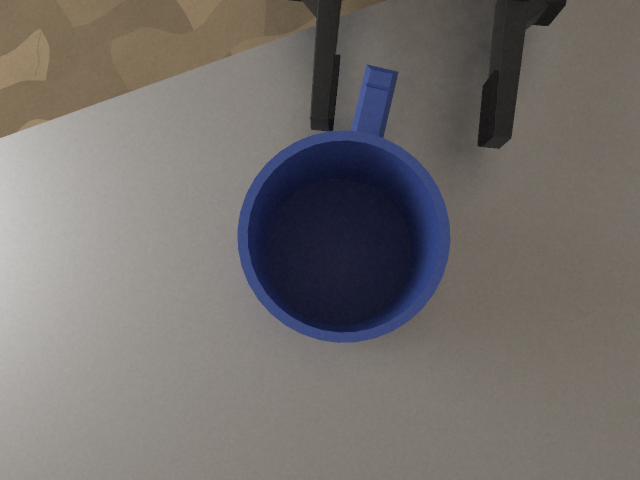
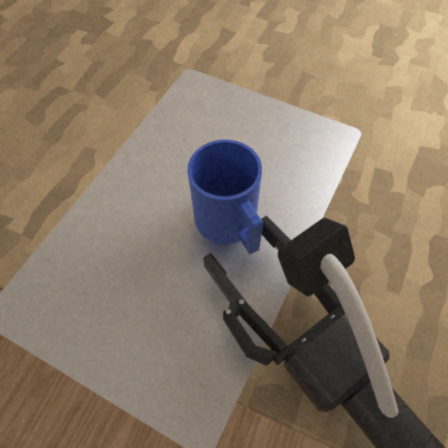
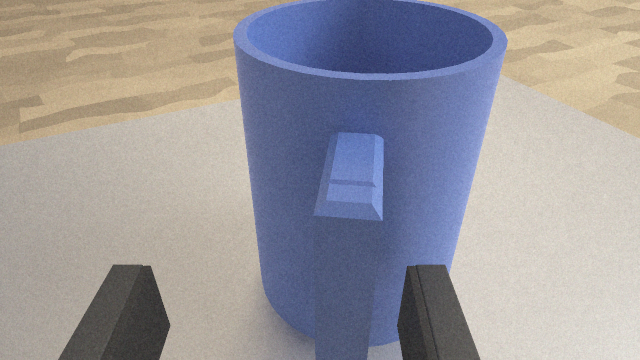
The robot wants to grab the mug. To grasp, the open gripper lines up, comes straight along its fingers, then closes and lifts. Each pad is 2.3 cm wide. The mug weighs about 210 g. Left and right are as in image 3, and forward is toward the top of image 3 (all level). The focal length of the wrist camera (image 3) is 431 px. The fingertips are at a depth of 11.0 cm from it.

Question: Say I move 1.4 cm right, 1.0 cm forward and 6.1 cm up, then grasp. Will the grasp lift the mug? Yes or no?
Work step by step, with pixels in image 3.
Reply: Open fingertips: (181, 44) and (501, 44)
Their height above the table: 10.2 cm
Way in: clear.
Between the pads: nothing. They close 0.2 cm short of it.
Answer: No

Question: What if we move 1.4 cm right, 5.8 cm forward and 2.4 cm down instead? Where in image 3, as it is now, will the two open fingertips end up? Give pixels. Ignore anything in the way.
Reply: (253, 218) and (407, 218)

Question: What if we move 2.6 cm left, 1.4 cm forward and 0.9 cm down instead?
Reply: (94, 279) and (302, 279)

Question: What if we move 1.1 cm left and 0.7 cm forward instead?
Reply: (129, 275) and (357, 275)
